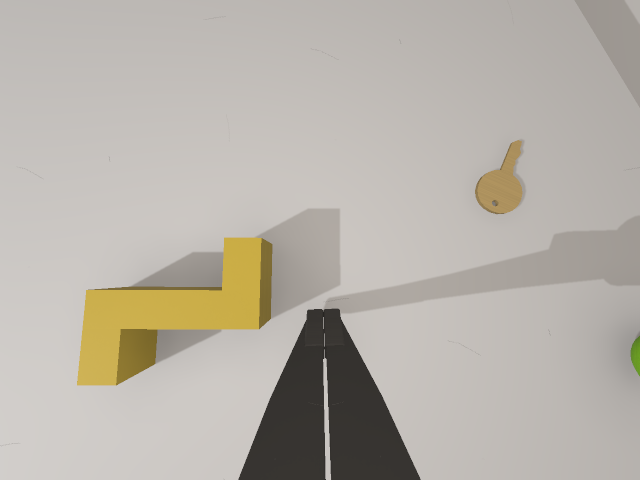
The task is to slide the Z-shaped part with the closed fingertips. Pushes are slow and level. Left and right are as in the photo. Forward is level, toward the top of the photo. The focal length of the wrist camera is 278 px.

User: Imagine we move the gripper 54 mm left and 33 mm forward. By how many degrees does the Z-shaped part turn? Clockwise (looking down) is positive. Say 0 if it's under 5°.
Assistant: -19

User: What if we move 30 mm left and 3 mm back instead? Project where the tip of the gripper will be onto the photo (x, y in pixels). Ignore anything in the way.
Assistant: [271, 319]
